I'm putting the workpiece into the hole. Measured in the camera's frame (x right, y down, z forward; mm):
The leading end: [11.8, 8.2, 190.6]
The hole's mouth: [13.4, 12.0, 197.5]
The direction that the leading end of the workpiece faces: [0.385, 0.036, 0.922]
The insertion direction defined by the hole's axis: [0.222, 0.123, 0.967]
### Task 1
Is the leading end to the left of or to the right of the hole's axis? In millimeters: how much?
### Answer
0.1 mm right
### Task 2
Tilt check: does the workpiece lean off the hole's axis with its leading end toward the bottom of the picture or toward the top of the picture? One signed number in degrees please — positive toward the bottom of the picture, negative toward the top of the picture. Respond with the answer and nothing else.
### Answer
-5
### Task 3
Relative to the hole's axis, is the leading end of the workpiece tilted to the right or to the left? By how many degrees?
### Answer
10 deg right
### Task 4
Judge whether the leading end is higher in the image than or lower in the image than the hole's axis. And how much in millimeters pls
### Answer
2.9 mm higher
